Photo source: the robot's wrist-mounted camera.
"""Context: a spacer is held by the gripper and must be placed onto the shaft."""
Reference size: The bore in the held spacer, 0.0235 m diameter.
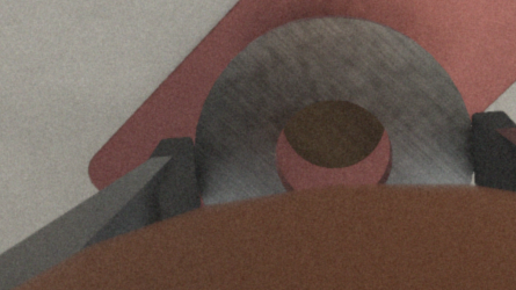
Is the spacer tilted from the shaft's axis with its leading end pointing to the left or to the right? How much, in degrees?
left, 2°
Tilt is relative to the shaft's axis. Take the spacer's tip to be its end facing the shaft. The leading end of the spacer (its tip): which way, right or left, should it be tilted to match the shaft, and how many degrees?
Right, 2°
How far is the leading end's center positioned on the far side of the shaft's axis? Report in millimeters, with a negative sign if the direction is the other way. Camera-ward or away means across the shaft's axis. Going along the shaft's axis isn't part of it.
3.4
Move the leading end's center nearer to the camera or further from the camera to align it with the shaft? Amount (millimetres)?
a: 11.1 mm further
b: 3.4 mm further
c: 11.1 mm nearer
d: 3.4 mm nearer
d
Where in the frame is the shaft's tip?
[333, 118]
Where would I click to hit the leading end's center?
[333, 149]
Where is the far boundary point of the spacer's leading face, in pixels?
[322, 276]
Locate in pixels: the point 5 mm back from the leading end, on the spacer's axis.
[333, 156]
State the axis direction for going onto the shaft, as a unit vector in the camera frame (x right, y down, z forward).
[0.07, -0.19, 0.98]
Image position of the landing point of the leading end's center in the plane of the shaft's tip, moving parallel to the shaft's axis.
[334, 133]
